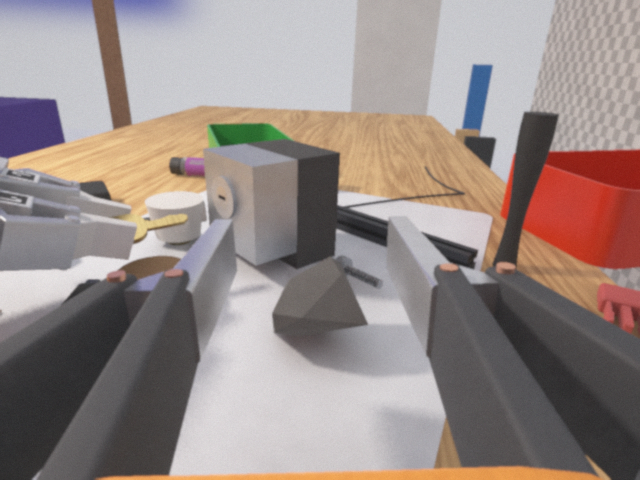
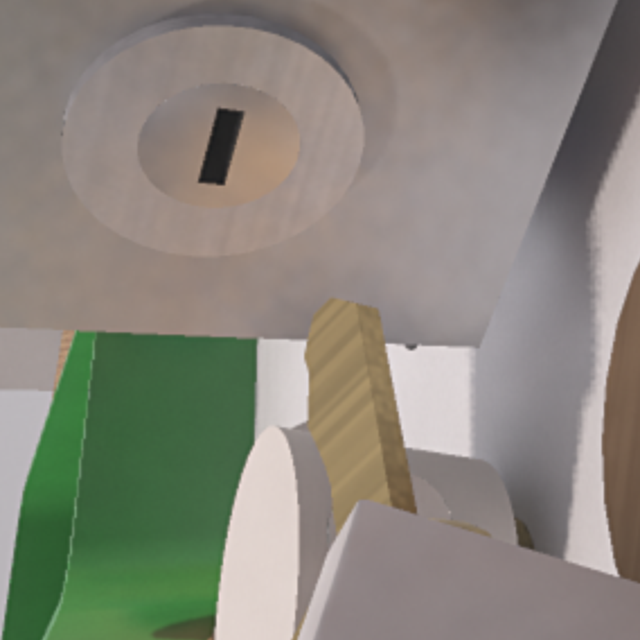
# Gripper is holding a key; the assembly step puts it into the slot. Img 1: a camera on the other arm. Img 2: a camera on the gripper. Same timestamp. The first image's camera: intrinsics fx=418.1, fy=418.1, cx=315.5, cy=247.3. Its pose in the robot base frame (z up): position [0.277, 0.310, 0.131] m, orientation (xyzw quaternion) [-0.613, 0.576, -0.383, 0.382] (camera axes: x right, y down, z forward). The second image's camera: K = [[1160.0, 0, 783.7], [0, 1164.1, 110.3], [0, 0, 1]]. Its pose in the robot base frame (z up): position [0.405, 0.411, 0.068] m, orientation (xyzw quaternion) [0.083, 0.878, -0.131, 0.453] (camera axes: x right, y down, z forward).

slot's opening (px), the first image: (222, 197)
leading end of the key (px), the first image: (187, 217)
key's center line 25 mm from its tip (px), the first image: (143, 226)
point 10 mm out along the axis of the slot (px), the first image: (207, 200)
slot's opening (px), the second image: (221, 147)
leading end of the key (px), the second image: (333, 308)
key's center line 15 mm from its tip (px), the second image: (356, 457)
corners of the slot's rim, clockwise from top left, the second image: (217, 107), (245, 111), (224, 185), (197, 182)
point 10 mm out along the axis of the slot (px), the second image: (226, 204)
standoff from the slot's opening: 24.0 mm
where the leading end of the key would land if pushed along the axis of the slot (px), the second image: (305, 159)
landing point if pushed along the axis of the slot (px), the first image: (222, 209)
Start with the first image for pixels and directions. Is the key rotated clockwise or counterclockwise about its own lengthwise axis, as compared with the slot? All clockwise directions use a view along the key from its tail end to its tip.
clockwise
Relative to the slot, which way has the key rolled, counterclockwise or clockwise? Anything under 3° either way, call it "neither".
clockwise
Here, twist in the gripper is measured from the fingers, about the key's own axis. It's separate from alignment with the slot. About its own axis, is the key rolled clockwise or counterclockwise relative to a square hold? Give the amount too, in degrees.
clockwise, 18°
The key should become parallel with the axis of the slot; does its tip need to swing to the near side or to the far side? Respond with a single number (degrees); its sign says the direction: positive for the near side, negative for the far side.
-12
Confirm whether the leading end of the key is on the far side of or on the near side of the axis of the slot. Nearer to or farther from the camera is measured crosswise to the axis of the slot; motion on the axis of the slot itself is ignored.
far side
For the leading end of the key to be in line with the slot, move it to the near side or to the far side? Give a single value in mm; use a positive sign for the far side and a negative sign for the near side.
-3.1
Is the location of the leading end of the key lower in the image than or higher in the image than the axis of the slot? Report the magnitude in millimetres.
lower, 7.5 mm
